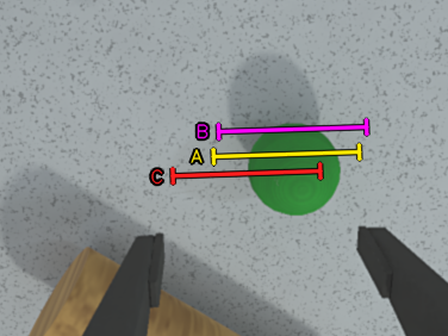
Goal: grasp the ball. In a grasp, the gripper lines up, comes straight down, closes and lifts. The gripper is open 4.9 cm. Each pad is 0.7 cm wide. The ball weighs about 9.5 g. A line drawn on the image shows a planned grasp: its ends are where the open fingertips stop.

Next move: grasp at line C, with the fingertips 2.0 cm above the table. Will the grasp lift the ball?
No
